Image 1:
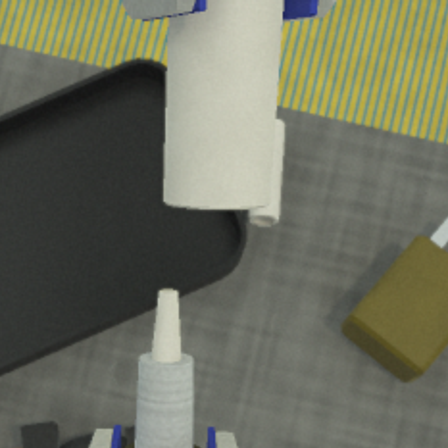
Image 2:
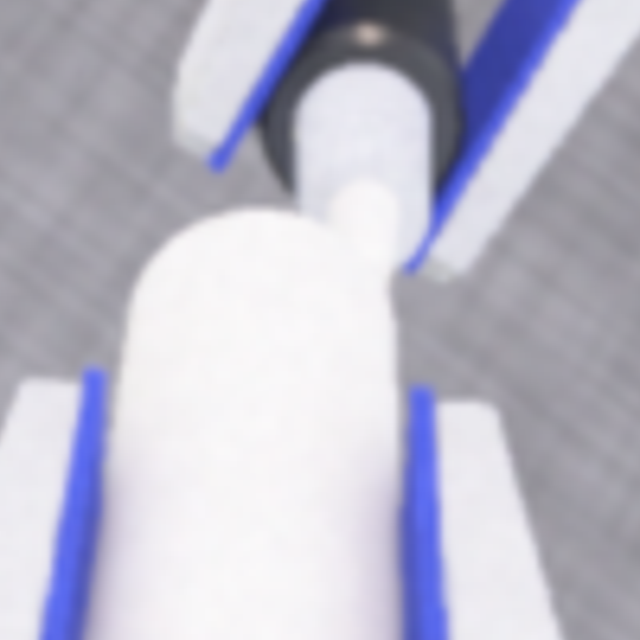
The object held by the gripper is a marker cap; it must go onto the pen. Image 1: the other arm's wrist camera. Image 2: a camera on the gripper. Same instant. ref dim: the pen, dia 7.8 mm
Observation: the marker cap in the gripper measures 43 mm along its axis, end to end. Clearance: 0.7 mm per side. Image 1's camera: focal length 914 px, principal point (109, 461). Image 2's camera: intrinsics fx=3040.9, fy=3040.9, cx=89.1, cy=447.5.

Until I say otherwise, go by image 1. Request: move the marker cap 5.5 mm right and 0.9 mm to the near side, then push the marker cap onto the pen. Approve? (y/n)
No. That move goes the wrong way. Move the marker cap 5.5 mm left and 0.9 mm to the near side. Then push it straight on.
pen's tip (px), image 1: (168, 291)
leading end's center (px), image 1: (216, 204)
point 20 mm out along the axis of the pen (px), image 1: (173, 121)
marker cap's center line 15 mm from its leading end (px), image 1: (222, 70)
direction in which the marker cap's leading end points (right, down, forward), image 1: [-0.01, 0.93, 0.37]
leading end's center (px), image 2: (260, 330)
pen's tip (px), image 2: (364, 280)
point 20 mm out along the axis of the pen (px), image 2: (367, 456)
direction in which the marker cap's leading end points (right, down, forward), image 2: [0.07, -0.46, 0.89]
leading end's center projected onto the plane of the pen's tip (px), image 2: (265, 244)
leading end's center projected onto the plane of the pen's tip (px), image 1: (212, 290)
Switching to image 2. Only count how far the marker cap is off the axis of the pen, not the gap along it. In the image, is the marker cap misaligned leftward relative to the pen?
Yes
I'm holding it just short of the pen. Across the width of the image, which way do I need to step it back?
To the right.
